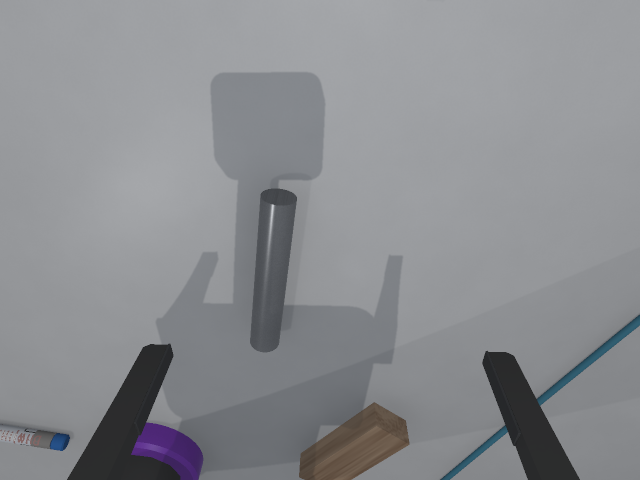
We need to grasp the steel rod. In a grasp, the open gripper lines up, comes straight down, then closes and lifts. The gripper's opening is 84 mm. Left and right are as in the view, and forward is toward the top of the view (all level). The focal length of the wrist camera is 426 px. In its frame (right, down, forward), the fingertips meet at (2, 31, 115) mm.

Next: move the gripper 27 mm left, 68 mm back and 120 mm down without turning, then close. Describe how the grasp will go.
It's held firmly, and lifts cleanly.

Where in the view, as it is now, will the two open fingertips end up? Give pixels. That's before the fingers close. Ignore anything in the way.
(212, 276) and (354, 279)

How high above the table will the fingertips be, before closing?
8 mm

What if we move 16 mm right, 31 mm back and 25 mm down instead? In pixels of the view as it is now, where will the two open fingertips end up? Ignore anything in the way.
(254, 359) and (490, 365)

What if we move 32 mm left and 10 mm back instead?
(67, 373) and (361, 380)

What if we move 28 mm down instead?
(199, 284) and (457, 289)

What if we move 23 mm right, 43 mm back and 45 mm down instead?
(281, 341) and (485, 345)

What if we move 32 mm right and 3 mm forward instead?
(290, 345) and (609, 352)

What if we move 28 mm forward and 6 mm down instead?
(159, 253) and (499, 259)
